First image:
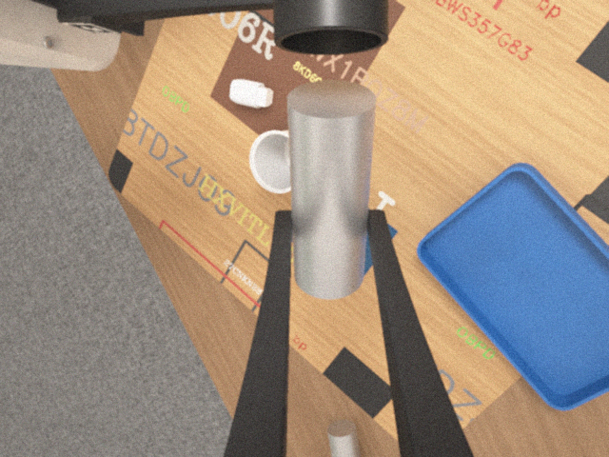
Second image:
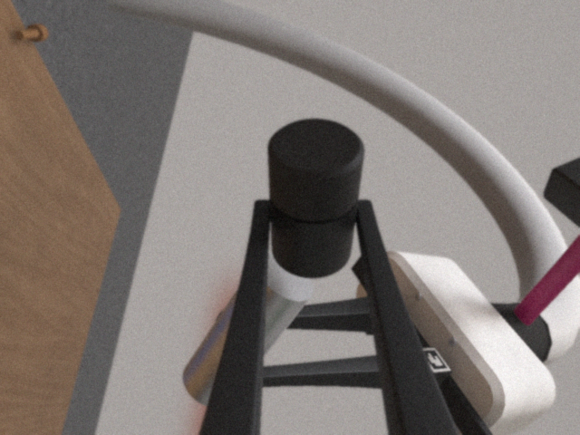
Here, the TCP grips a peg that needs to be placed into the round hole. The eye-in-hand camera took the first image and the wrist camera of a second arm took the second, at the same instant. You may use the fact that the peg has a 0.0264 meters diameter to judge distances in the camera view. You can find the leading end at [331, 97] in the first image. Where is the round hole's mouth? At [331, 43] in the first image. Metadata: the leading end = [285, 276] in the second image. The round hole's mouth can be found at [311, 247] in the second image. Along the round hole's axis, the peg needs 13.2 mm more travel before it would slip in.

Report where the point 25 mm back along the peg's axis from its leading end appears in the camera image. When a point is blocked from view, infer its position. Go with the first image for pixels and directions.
[330, 169]
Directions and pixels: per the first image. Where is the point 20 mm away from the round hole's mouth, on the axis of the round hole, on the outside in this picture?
[331, 117]
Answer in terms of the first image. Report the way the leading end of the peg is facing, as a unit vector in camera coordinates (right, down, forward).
[-0.02, -0.78, -0.62]
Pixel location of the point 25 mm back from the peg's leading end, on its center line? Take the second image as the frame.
[256, 316]
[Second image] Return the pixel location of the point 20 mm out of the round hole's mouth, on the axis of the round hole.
[309, 278]
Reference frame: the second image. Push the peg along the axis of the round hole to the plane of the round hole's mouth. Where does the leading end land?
[284, 255]
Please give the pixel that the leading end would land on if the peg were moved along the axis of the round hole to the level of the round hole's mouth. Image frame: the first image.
[331, 52]
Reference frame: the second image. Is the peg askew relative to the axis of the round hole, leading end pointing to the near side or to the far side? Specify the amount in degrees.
15° to the far side
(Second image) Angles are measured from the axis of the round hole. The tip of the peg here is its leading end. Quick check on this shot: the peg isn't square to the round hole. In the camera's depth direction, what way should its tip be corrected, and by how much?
Toward the camera, 15°
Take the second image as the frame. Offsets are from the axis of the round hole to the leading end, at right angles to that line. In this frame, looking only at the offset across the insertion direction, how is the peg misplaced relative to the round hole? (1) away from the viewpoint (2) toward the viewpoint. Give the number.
2
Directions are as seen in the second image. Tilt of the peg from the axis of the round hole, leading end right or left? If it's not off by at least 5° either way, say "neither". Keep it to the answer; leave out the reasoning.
Right
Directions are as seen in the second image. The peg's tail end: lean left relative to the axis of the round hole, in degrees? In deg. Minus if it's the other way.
30
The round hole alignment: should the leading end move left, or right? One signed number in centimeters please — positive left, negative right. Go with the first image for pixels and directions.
0.01
